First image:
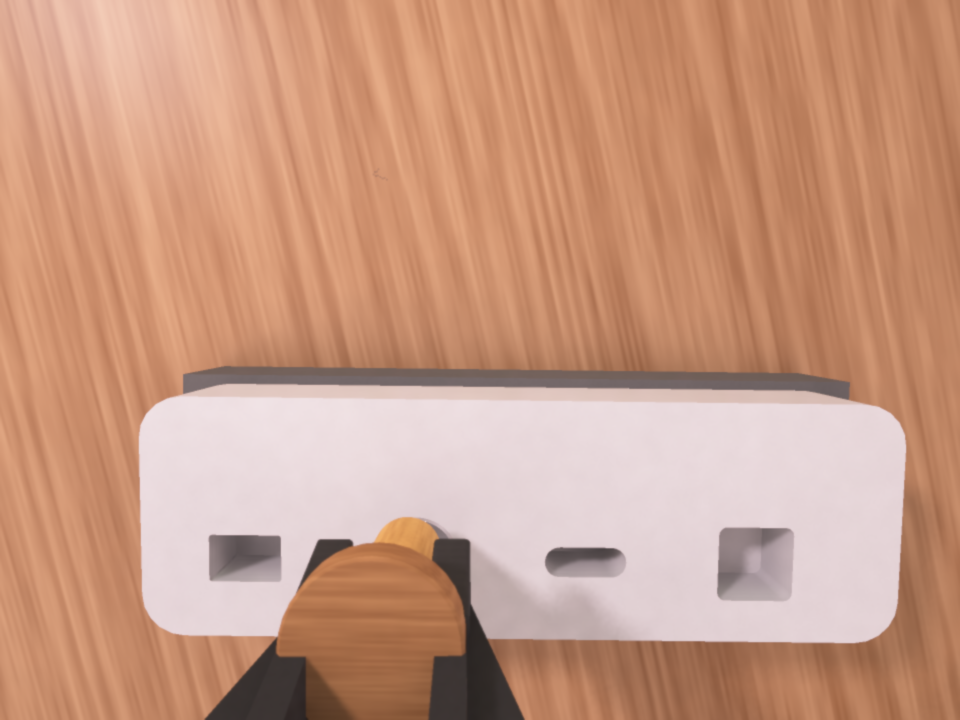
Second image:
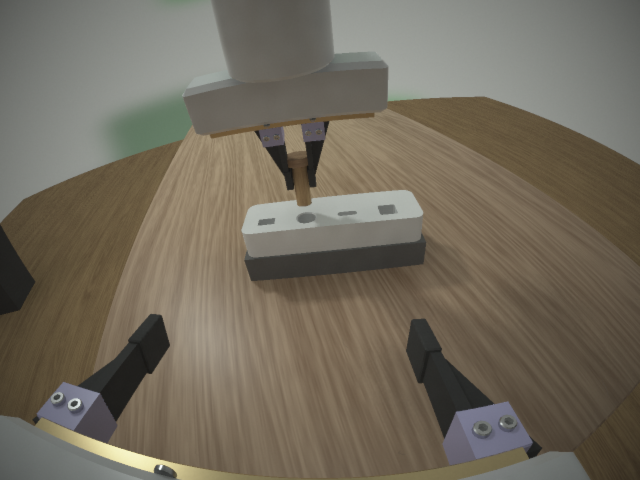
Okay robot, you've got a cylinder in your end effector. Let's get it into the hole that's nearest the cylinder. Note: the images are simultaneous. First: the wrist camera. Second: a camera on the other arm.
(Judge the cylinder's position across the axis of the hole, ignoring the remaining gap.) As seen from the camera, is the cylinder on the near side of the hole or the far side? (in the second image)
far

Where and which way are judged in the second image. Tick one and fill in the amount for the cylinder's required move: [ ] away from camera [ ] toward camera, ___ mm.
Toward camera, 6.5 mm

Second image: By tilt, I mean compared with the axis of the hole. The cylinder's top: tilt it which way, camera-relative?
Toward the camera.

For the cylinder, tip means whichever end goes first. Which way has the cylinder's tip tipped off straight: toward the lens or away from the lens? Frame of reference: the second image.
Toward the lens, by 3.6°.
